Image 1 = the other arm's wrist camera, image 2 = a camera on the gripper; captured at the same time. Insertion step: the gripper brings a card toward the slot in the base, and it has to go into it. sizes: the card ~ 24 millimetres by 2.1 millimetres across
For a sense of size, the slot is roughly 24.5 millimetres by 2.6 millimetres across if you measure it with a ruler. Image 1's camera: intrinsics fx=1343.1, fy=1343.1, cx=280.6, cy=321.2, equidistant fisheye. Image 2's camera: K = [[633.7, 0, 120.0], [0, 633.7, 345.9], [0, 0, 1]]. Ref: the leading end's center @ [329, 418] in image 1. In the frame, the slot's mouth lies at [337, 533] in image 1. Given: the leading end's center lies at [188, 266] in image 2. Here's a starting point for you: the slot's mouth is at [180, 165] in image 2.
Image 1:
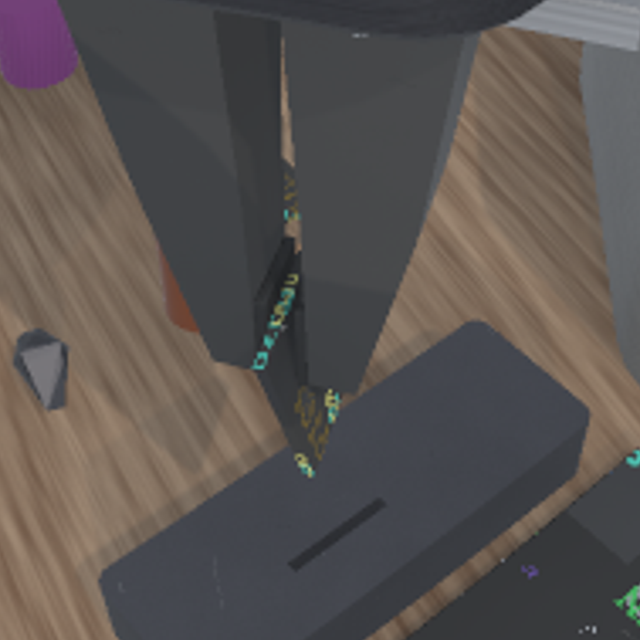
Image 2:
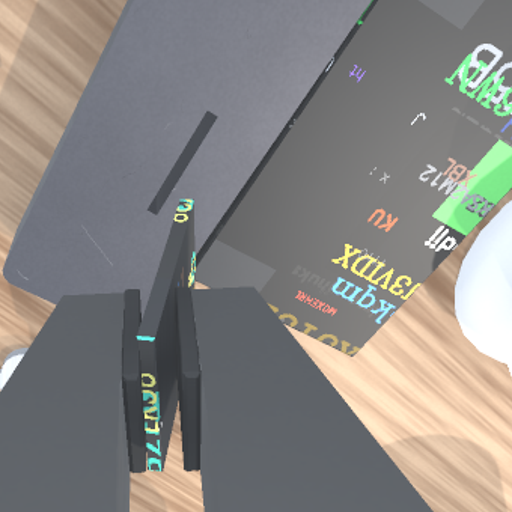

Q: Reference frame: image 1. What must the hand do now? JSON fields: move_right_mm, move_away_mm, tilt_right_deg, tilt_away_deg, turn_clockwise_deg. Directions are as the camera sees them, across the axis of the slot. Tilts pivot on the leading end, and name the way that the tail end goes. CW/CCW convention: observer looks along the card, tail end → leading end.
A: {"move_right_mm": 1.3, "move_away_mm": 1.1, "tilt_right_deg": 13, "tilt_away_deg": 1, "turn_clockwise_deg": 32}
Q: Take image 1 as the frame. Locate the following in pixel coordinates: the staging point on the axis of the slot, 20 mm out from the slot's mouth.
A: [337, 478]
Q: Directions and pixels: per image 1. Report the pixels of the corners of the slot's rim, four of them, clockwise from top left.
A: [287, 563], [379, 497], [387, 504], [295, 571]
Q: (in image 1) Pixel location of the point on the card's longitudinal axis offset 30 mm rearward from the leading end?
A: [285, 314]
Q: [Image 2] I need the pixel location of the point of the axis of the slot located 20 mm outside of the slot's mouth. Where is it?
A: [186, 204]
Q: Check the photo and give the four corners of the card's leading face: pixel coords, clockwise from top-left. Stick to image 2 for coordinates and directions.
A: [180, 198], [194, 199], [195, 324], [183, 323]
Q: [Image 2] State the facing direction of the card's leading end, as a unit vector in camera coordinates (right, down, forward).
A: [0.22, -0.66, 0.72]
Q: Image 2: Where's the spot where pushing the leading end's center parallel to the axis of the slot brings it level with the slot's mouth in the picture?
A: [176, 172]
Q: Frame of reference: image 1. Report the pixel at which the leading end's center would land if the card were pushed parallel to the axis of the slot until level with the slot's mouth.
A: [331, 538]
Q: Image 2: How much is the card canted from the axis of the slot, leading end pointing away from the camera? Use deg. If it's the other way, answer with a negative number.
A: -4
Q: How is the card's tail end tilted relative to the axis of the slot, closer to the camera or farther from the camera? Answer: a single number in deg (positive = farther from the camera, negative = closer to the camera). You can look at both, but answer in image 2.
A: +4
